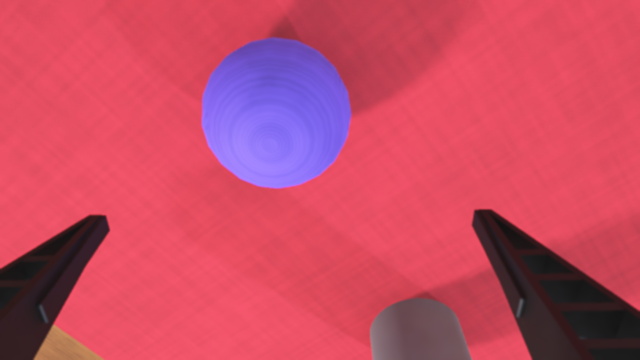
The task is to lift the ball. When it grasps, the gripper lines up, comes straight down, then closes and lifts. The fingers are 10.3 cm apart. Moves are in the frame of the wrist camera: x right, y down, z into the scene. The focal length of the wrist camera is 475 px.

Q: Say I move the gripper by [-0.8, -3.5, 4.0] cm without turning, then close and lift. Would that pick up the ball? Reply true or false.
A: true

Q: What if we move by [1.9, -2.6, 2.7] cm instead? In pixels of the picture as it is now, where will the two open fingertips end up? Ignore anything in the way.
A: [199, 138] and [502, 133]

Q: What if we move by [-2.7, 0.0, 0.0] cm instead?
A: [12, 222] and [375, 217]
